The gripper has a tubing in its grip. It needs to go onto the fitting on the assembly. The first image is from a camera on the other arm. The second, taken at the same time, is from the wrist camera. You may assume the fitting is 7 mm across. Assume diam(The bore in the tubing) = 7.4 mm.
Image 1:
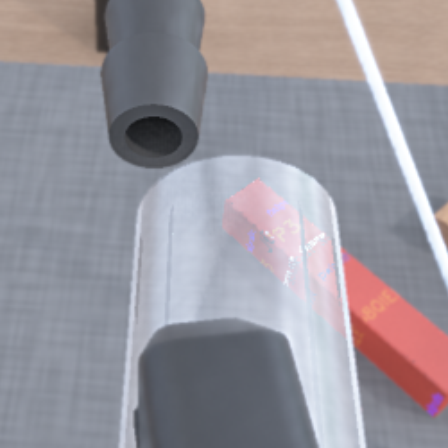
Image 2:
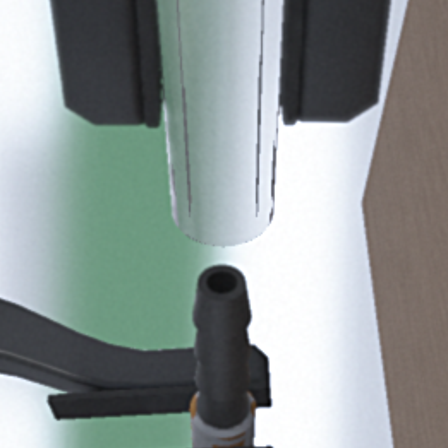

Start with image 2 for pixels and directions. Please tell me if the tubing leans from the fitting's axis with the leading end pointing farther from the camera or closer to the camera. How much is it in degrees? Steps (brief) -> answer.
If it were straight, the tubing would be seen about 47° from end-on
It's seen about 45° from end-on
Its rear end leans 47 - 45 = 2° closer to the camera, so its leading end points farther from the camera
=> Farther, 2°
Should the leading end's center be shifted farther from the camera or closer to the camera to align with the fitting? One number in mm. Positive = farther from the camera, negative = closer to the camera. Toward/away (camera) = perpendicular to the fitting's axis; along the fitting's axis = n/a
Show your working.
Image 2: leading end at (223, 211), fitting at (222, 282)
Image 1: leading end at (235, 221), fitting at (153, 137)
Let g be the gap along the axis, d the offset away from image 2's camera, and s the offset to the right in image 2
s ≈ 0.2 mm
In image 2 it looks 7.7 mm out along the axis: 0.67 g + 0.74 d = 7.7
In image 1 it looks 4.6 mm across the axis (right is positive): 1.0 d = 4.6
Solving: g = 6.4 mm, d = 4.6 mm
=> -4.6
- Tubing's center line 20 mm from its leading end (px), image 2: (221, 53)
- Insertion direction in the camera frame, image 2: [0.02, 0.65, 0.76]
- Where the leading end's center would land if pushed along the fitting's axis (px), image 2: (223, 251)
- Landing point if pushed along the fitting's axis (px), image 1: (229, 141)
